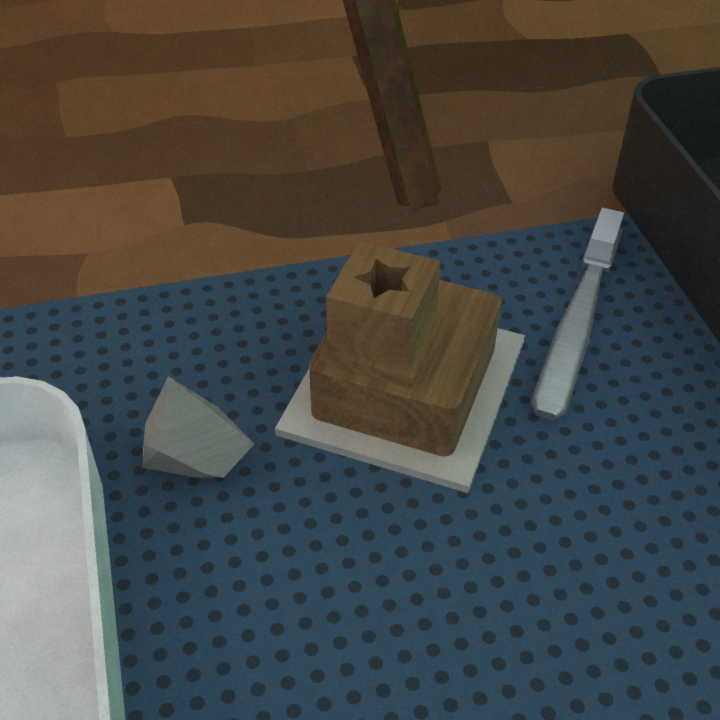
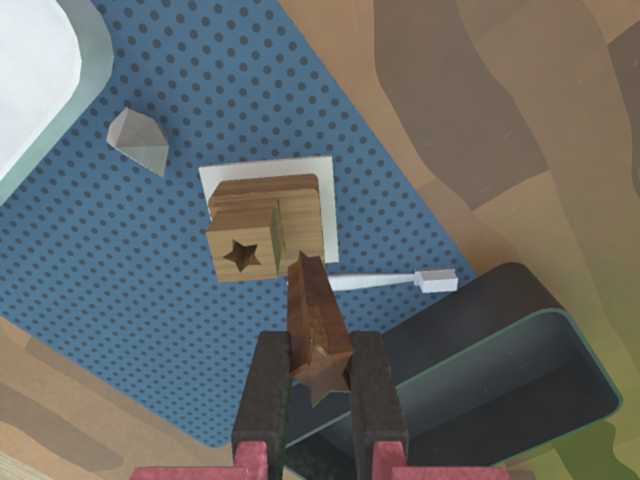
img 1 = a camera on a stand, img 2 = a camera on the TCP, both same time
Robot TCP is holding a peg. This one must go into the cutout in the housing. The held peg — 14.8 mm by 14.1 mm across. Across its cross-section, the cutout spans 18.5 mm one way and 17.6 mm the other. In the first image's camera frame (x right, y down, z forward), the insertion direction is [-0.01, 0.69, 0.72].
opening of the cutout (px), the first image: (384, 278)
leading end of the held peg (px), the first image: (421, 202)
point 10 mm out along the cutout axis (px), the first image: (385, 253)
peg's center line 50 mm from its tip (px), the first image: (383, 50)
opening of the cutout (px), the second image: (242, 255)
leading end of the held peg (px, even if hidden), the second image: (305, 265)
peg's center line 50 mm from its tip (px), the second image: (312, 304)
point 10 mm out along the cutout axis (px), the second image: (239, 267)
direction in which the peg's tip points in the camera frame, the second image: [-0.08, -0.17, 0.98]
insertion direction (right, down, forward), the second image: [-0.02, -0.48, 0.88]
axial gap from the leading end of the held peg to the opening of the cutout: 9.3 mm
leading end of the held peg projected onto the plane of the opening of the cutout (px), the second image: (305, 254)
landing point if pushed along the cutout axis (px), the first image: (420, 225)
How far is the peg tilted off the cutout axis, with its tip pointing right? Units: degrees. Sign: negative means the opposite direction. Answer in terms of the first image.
16
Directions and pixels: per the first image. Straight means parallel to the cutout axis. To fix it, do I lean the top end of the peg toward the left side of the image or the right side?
Right side
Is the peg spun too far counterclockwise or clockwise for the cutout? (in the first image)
Clockwise
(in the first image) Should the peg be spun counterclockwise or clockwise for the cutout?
Counterclockwise
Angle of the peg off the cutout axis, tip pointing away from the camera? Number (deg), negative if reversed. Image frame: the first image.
-11
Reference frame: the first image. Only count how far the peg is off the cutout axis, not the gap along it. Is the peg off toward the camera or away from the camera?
away from the camera
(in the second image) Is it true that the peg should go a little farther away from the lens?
Yes
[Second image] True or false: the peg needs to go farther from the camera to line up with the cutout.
True
